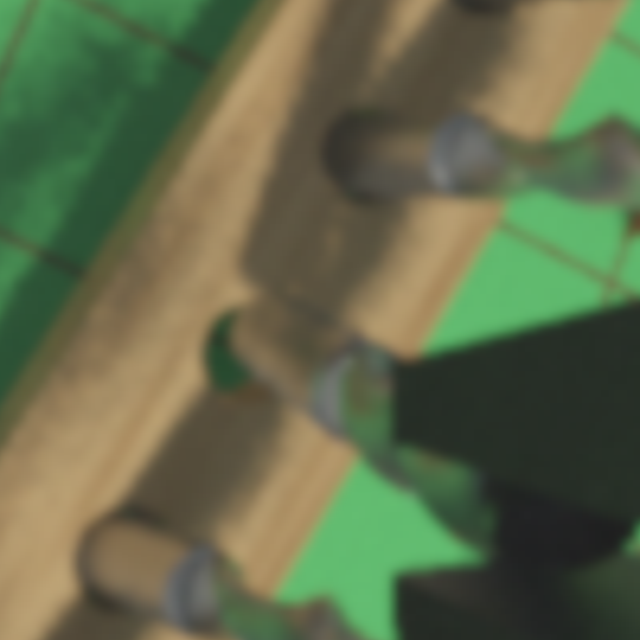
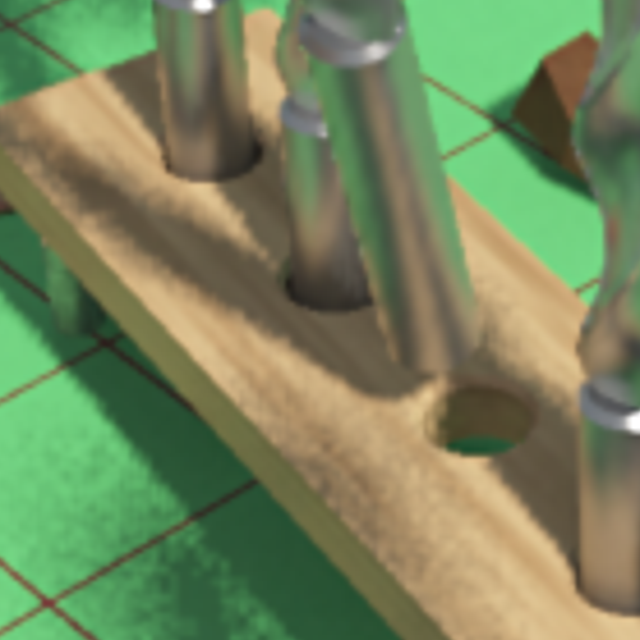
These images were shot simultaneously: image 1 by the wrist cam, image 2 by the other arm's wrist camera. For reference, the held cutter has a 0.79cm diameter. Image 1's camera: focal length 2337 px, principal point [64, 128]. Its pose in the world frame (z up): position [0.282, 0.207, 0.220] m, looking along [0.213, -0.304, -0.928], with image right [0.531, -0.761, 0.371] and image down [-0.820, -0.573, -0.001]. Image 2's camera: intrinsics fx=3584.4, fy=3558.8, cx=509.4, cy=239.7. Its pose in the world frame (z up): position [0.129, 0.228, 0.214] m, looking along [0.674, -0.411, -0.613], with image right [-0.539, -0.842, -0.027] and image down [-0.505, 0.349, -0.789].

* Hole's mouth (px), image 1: [248, 352]
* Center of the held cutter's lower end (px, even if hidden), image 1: [274, 333]
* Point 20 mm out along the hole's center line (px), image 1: [352, 373]
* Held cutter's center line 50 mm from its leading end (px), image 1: [389, 412]
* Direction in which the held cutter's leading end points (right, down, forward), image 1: [-0.07, -0.02, 1.00]
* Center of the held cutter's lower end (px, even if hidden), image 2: [434, 337]
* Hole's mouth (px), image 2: [476, 415]
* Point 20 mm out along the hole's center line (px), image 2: [468, 222]
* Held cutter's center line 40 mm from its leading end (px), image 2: [354, 30]
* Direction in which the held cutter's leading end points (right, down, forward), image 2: [0.12, 0.57, 0.81]
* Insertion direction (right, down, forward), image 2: [0.03, 0.79, 0.61]
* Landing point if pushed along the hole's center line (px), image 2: [439, 422]
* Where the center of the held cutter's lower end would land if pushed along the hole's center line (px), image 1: [230, 326]
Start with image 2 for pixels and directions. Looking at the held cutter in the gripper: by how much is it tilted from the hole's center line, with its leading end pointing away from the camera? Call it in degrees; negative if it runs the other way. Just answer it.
17
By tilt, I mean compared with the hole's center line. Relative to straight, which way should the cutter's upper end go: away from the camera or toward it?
Its upper end should go away from the camera.
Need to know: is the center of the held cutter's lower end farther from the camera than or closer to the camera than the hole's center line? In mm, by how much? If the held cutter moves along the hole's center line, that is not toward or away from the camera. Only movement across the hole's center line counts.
Closer, 0.6 mm
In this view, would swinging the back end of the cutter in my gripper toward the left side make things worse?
Yes
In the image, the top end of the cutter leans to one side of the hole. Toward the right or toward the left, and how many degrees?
Toward the left, 6°
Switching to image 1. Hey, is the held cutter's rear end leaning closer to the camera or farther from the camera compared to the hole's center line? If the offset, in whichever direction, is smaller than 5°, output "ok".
Closer
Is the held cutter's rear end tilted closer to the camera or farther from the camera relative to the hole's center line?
Closer
